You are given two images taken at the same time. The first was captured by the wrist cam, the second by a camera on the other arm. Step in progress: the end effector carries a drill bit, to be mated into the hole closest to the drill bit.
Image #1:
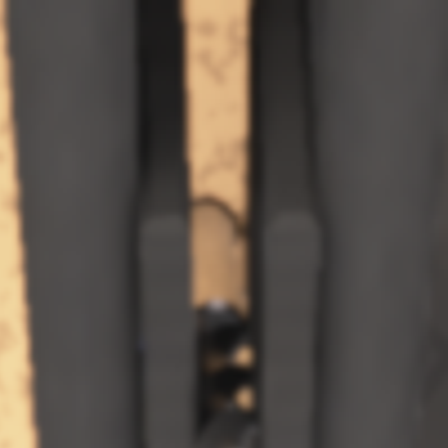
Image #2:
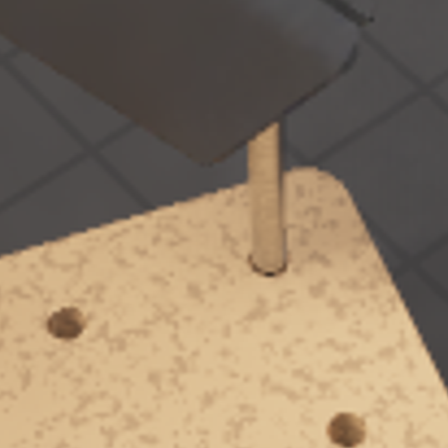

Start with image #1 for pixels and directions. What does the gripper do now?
It's lined up and straight, so guide it straight in.

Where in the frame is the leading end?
(205, 231)

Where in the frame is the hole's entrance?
(208, 231)

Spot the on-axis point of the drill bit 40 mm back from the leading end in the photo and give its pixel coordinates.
(224, 406)

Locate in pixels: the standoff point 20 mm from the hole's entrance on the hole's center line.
(217, 309)

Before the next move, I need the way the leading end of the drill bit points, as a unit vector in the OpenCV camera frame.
[-0.01, -0.43, 0.90]

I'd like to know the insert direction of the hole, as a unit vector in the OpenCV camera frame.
[-0.01, -0.43, 0.90]

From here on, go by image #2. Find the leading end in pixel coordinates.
(269, 260)

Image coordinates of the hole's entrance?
(269, 259)

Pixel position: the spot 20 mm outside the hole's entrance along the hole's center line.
(266, 119)

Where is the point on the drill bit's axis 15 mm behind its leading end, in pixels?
(266, 157)

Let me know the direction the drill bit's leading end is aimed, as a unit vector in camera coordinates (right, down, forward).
[0.00, 0.52, 0.85]

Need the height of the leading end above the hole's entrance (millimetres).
0 mm

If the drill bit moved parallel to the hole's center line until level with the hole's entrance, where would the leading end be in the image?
(269, 261)

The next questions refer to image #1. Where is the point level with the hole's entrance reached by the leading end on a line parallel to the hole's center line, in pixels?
(205, 231)
